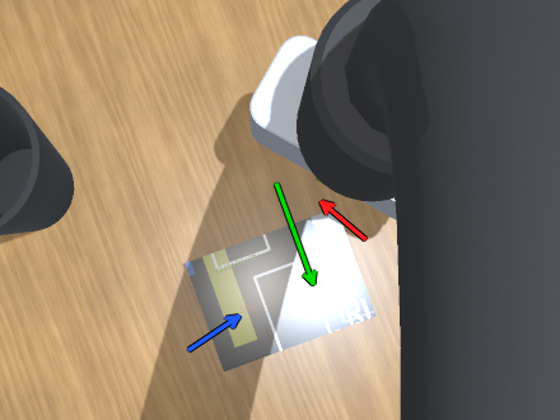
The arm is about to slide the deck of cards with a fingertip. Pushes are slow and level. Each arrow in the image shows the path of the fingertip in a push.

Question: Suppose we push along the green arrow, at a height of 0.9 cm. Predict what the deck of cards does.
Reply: It slides, and turns clockwise by about 35° (seen from above).
